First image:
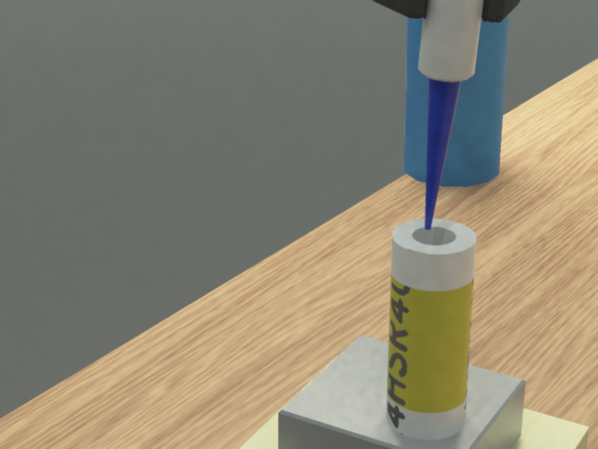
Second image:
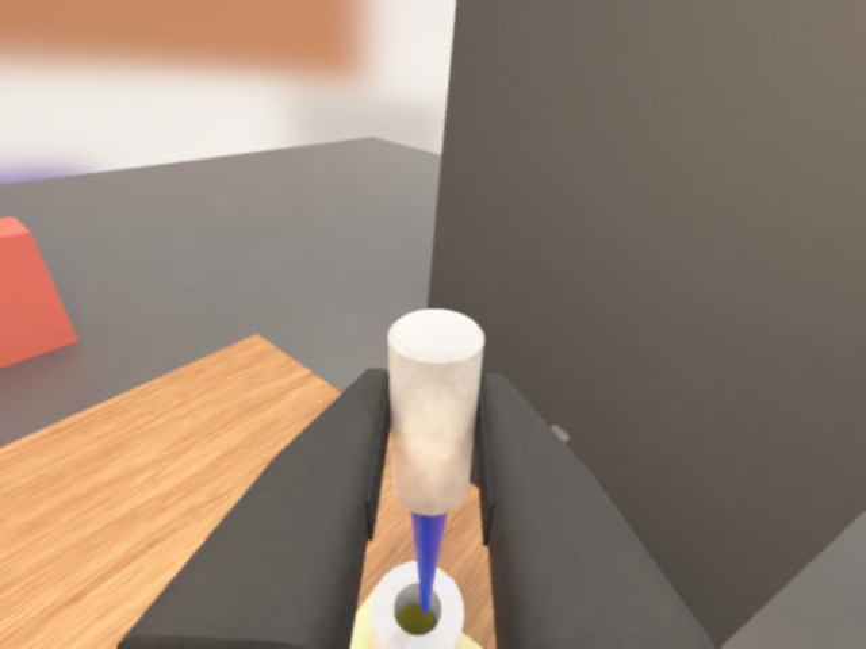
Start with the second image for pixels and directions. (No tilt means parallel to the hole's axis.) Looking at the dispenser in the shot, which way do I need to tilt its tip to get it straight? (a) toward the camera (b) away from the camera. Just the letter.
b
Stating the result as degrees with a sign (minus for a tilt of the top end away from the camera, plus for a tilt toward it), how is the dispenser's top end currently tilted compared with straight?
-2°
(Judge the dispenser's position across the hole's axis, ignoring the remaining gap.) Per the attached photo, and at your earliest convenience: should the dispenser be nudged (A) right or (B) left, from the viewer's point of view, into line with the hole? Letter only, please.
B
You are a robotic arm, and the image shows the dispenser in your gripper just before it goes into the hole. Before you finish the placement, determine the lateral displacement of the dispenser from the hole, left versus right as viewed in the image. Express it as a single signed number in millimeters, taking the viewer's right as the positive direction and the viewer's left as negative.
+2.0 mm
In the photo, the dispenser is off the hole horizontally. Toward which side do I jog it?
The left side
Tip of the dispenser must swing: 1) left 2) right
1
